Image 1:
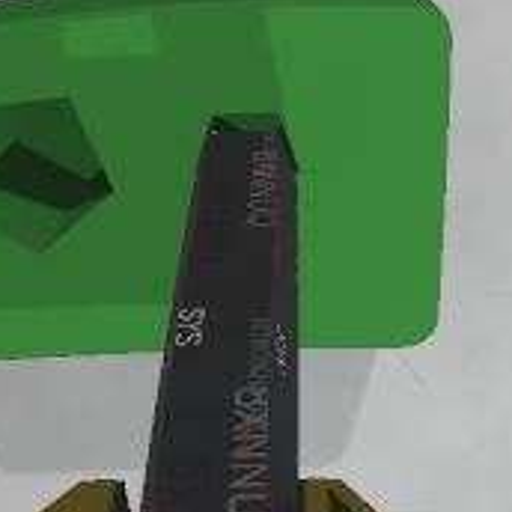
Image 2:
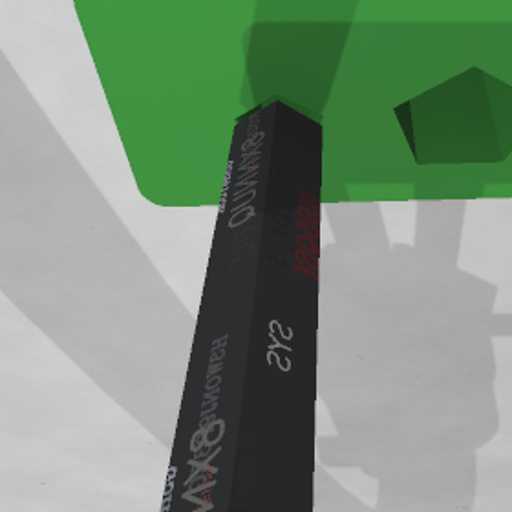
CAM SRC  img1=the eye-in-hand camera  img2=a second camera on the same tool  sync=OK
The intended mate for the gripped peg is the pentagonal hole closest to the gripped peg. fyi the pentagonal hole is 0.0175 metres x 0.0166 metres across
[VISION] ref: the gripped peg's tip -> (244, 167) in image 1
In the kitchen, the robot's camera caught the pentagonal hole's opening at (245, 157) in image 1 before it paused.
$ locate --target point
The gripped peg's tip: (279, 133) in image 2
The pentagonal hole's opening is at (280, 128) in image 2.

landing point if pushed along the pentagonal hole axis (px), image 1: (245, 163)
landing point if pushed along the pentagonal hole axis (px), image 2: (280, 124)
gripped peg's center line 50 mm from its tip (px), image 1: (227, 359)
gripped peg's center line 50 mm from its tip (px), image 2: (256, 355)
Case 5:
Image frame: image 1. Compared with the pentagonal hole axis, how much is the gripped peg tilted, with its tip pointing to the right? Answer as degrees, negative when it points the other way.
-3
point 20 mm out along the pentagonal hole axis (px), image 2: (276, 210)
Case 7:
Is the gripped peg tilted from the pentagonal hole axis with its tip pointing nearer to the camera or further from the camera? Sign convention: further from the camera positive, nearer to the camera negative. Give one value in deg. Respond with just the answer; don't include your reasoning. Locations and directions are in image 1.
-10
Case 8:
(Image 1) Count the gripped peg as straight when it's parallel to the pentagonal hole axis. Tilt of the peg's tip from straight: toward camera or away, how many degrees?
Toward, 10°
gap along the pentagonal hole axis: 2 mm
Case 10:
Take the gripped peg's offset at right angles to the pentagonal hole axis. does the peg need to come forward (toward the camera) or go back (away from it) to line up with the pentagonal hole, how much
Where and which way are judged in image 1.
forward, 1 mm
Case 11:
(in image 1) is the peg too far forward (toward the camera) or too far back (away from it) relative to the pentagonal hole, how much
too far back, 1 mm
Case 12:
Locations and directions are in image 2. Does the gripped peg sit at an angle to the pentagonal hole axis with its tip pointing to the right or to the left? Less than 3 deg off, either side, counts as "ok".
ok
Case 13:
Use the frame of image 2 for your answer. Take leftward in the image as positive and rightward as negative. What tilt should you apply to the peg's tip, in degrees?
2°
